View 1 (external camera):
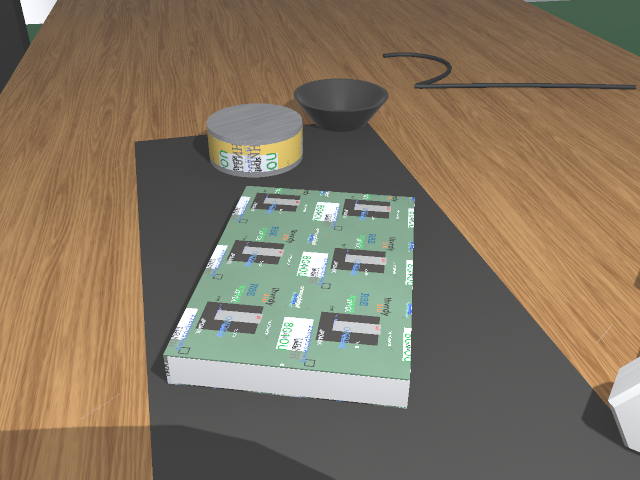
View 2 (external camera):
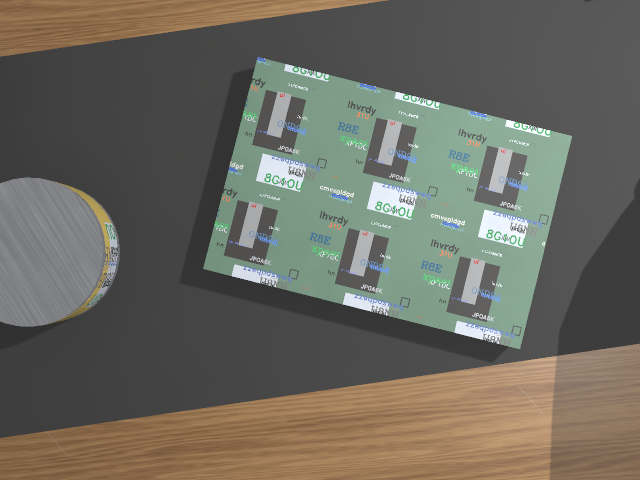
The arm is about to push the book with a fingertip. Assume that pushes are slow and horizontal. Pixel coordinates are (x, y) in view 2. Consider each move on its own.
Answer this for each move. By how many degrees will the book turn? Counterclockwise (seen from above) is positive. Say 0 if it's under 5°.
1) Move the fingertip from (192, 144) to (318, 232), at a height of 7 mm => 16
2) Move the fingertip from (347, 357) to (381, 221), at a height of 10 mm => 0
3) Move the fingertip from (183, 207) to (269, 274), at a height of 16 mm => 17
